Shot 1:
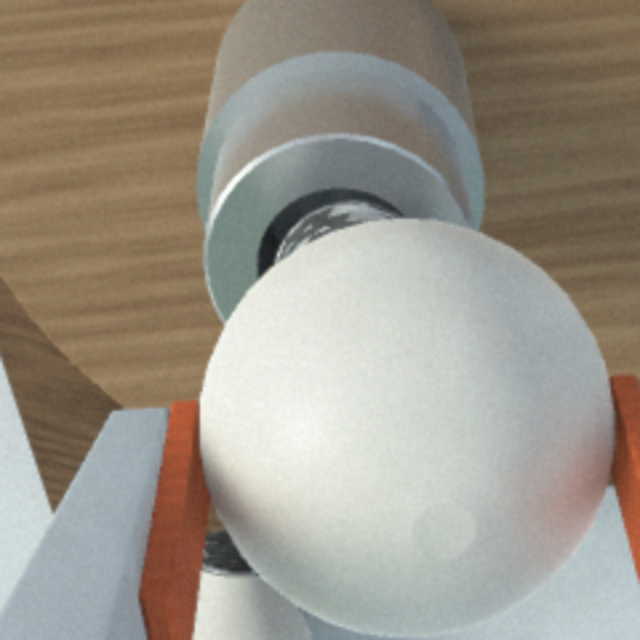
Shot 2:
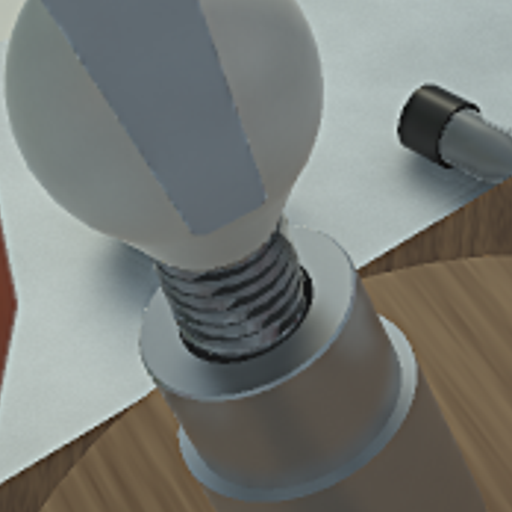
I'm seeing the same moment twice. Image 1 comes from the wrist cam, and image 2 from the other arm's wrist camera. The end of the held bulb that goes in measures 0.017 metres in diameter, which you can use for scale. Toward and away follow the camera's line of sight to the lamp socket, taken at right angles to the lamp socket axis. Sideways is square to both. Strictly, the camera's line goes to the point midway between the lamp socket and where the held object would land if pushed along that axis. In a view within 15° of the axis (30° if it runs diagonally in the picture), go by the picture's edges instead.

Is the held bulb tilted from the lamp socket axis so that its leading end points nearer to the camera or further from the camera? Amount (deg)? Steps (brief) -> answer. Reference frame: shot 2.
If it were straight, the held bulb would be seen about 49° from end-on
It's seen about 41° from end-on
Its back end leans 49 - 41 = 8° nearer to the camera, so its leading end points further from the camera
Final answer: Further, 8 deg
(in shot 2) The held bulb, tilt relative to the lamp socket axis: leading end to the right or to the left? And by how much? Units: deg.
Left, 6 deg
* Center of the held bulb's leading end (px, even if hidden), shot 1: [351, 276]
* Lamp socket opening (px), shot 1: [341, 268]
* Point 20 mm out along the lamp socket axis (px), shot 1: [342, 365]
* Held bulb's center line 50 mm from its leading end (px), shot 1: [433, 501]
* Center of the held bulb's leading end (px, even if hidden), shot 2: [242, 305]
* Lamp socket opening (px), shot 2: [245, 308]
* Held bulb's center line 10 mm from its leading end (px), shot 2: [223, 252]
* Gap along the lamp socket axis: 1.5 mm
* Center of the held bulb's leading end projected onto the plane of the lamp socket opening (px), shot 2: [246, 313]
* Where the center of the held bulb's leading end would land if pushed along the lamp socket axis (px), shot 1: [351, 270]
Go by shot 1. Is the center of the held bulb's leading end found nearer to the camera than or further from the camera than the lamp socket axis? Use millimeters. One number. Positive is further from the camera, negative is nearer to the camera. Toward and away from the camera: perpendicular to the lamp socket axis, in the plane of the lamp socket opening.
0.1
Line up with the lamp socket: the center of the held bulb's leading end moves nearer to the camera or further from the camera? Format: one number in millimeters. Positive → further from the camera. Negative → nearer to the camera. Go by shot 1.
-0.1
